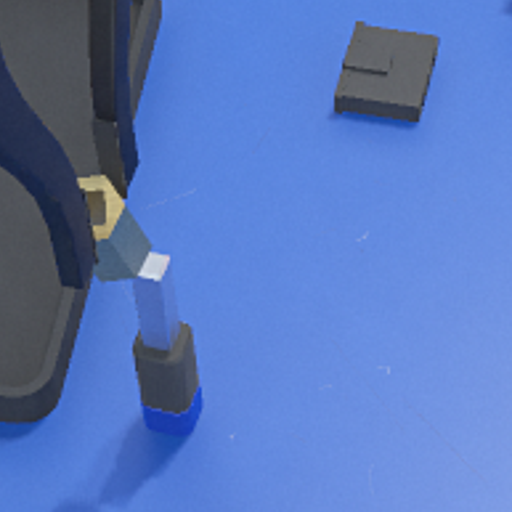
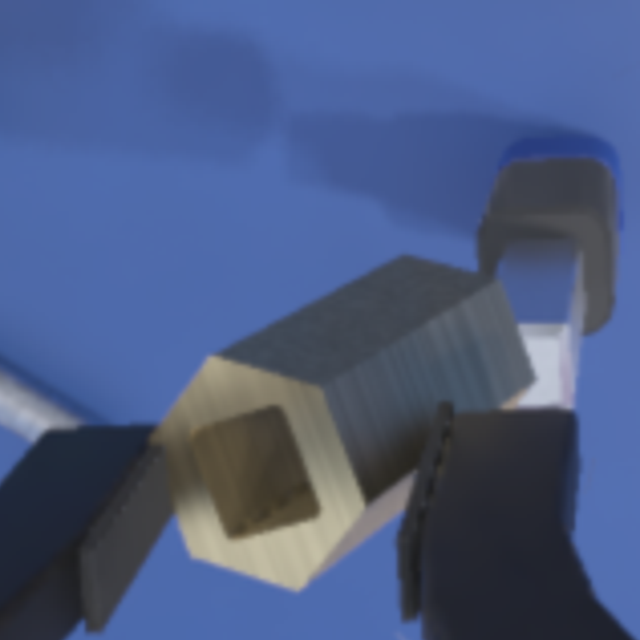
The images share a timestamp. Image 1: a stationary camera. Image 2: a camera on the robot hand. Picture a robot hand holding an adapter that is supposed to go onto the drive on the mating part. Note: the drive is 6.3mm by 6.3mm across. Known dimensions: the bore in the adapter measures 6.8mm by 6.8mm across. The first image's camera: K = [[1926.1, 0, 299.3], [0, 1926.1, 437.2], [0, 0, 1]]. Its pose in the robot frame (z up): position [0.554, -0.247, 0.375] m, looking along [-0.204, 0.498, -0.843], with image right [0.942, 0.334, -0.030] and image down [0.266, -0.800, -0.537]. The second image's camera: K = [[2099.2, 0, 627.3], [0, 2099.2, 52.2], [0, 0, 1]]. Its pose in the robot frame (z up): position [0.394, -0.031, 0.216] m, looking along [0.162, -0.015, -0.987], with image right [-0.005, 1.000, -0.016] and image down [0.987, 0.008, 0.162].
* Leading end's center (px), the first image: (117, 250)
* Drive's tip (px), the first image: (150, 262)
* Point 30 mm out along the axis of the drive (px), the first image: (134, 162)
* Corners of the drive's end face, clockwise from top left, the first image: (141, 249), (167, 255), (158, 275), (133, 270)
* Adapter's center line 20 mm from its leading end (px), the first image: (92, 215)
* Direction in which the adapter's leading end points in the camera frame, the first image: [0.14, 0.23, 0.96]
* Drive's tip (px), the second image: (525, 371)
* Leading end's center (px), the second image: (443, 351)
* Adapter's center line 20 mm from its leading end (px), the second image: (288, 451)
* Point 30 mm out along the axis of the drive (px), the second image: (490, 539)
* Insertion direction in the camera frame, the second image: [0.02, -0.16, 0.99]
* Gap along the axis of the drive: 8.1 mm
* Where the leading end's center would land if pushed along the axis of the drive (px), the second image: (455, 316)
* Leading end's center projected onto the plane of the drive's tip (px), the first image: (122, 276)
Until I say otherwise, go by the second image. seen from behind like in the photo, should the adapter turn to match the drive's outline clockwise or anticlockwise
clockwise
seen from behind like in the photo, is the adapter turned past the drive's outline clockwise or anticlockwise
anticlockwise
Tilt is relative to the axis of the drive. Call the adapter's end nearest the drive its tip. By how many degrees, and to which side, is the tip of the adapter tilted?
19.5° to the right
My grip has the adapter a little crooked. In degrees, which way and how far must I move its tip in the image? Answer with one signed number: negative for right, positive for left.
19.5°
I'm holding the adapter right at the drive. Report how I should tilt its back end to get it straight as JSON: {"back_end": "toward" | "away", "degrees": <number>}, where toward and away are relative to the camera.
{"back_end": "toward", "degrees": 5.8}
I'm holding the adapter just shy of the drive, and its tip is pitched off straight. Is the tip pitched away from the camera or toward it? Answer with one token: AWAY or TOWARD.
TOWARD
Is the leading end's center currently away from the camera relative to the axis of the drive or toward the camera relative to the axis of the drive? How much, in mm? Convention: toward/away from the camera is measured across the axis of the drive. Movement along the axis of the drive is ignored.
Toward, 2.6 mm
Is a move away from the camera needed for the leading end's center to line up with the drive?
Yes
